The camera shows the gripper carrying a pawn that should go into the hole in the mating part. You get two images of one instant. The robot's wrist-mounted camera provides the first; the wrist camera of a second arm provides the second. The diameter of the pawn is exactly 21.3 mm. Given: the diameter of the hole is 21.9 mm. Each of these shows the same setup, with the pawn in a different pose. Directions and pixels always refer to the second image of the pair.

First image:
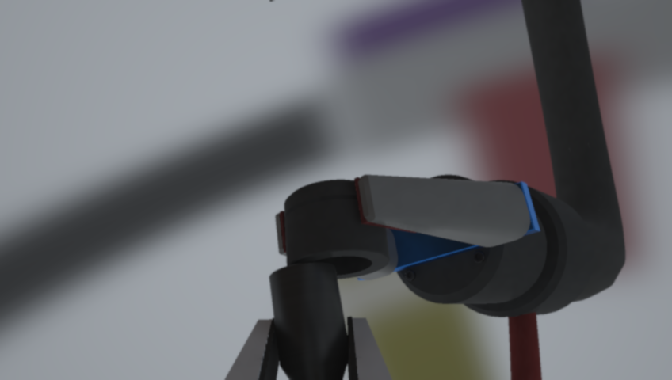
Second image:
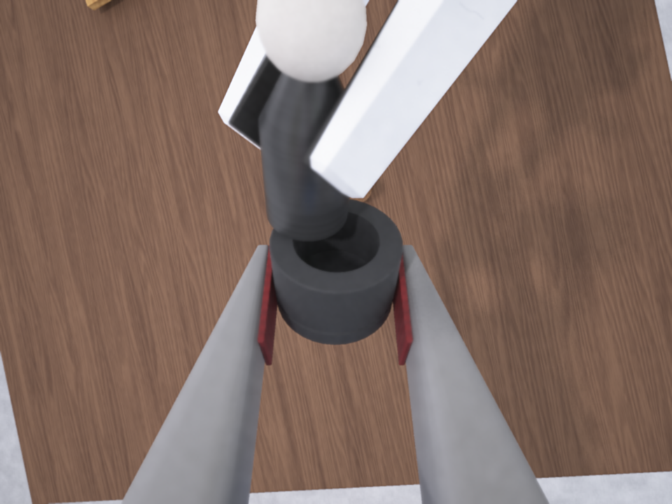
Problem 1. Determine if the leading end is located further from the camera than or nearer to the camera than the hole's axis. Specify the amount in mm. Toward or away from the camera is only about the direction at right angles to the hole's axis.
further, 9.3 mm

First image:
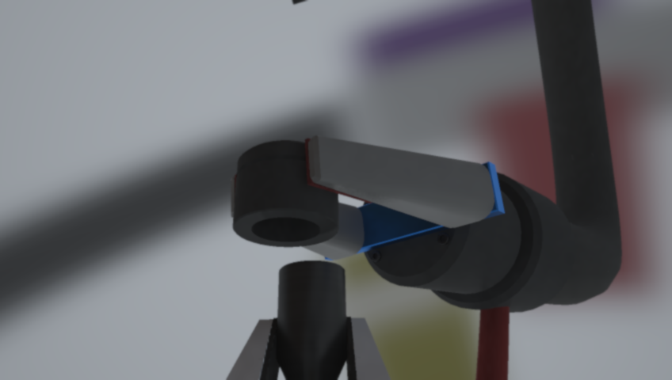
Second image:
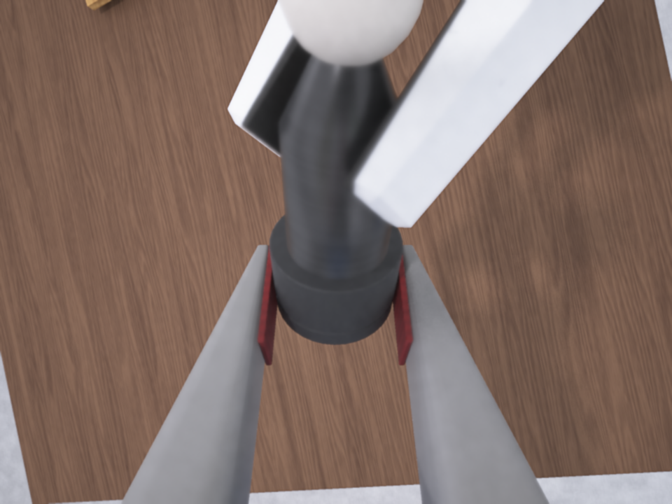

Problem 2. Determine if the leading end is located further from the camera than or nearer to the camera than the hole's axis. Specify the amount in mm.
nearer, 11.5 mm

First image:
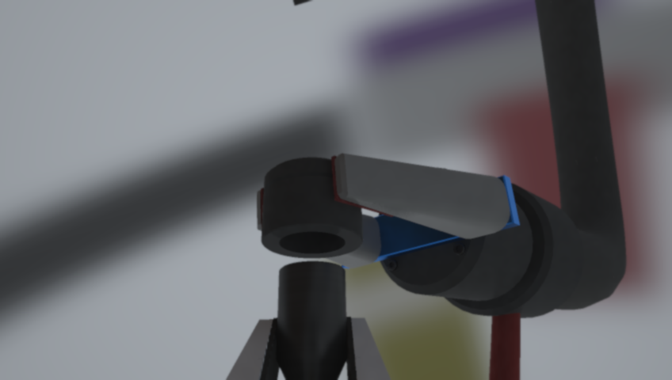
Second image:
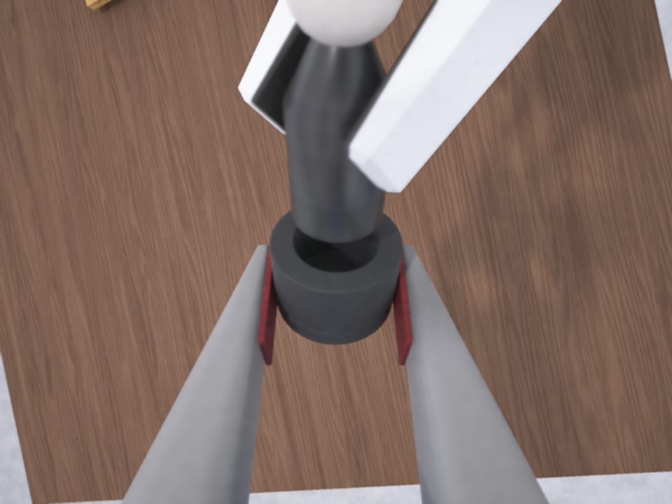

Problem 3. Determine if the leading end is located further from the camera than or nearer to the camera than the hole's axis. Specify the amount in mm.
0.0 mm
